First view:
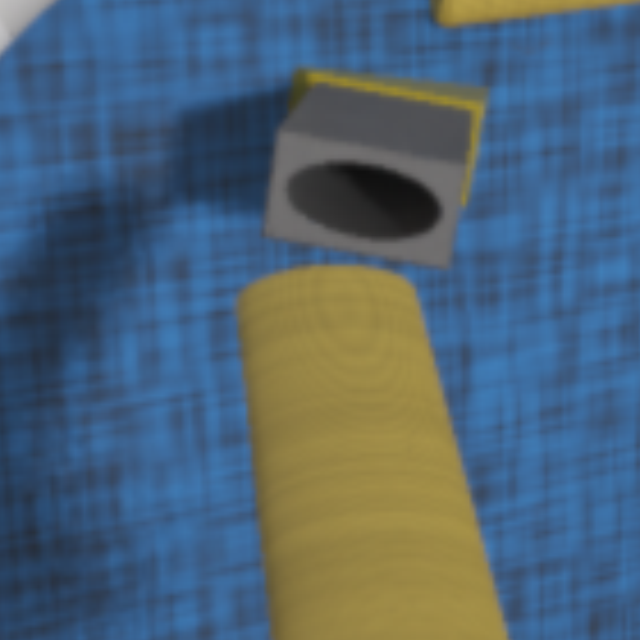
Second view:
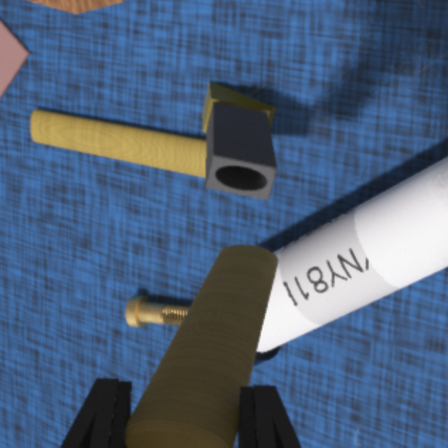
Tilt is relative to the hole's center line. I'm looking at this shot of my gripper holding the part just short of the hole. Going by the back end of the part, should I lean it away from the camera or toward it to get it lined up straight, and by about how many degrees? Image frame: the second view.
Away from the camera, 18°
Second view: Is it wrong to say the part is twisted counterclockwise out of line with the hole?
No
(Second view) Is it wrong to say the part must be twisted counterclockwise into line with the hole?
Yes
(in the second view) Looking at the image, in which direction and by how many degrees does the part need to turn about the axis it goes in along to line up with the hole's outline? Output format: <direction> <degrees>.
clockwise 10
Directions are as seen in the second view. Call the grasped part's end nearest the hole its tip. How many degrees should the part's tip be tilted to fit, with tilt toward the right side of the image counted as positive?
-8°
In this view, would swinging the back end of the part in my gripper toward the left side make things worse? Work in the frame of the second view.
Yes
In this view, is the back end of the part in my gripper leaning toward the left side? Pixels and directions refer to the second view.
Yes
